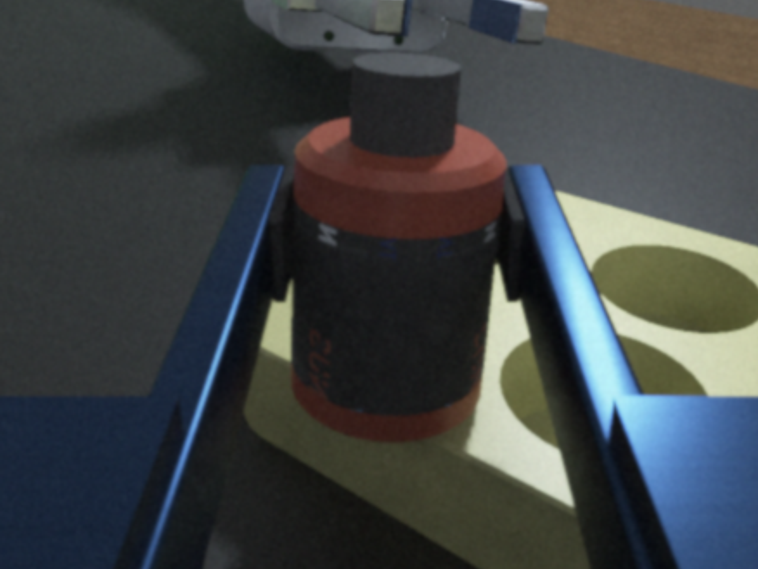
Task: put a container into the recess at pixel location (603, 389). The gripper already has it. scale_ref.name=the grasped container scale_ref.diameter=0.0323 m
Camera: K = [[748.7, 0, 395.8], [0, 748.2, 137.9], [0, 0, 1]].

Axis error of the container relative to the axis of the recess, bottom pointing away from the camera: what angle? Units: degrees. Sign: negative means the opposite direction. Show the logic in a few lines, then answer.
If it were straight, the container would be seen about 51° from end-on
It's seen about 54° from end-on
Its rear end leans 54 - 51 = 3° away from the camera, so its bottom points toward the camera
Answer: -3

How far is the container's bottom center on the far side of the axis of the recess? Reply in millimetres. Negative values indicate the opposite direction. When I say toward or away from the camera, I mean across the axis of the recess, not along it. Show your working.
Bottom at (385, 386), recess at (603, 389)
Gap along the axis ≈ 1.1 mm
Pushed straight in, it lands at (385, 392)
Its miss has a component of 31.4 px toward the camera
Scale that way ≈ 3.82 px/mm
Offset = 31.4 / 3.82 = 8.2 mm
Answer: -8.2

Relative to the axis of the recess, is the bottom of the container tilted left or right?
Left
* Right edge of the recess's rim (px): (711, 403)
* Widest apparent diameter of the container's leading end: 166 px
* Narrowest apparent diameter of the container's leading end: 103 px
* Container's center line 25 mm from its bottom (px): (394, 253)
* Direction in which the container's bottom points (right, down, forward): [-0.06, 0.95, 0.30]
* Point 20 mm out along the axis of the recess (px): (617, 289)
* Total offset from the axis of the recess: 37.8 mm
